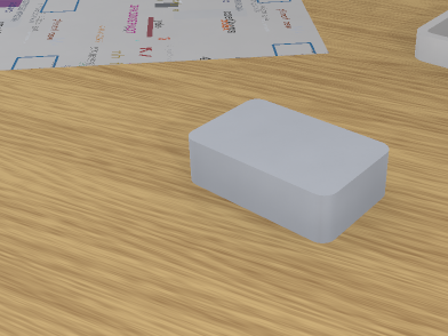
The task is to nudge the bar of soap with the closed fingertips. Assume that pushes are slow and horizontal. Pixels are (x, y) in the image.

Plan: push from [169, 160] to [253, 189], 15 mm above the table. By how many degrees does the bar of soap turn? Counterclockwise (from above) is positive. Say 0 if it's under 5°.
0
